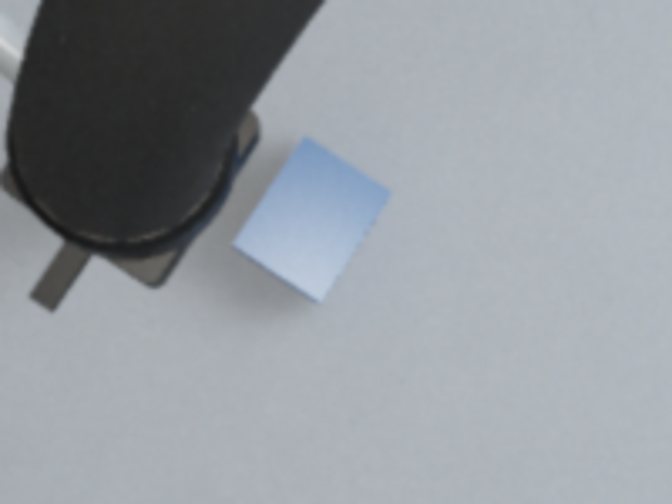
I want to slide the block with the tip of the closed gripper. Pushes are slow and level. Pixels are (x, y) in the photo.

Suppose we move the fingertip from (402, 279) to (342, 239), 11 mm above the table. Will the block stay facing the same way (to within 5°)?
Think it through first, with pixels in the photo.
In the photo, it goes mostly left.
The center of mass is at (312, 220).
The push's line passes through the center of mass.
Pushing left, through the center of mass, slides it with almost no turn.
Answer: Yes
